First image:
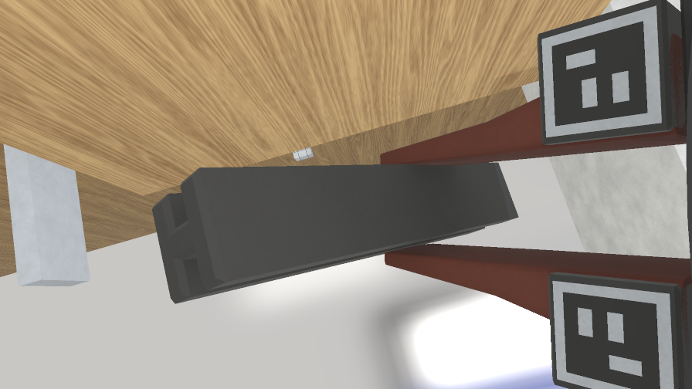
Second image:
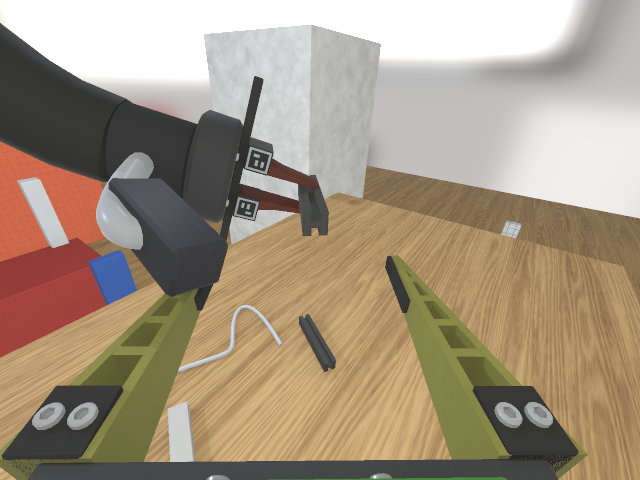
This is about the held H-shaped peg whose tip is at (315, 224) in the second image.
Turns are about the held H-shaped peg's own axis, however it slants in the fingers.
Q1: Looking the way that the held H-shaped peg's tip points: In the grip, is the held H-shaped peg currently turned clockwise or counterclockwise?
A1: Clockwise
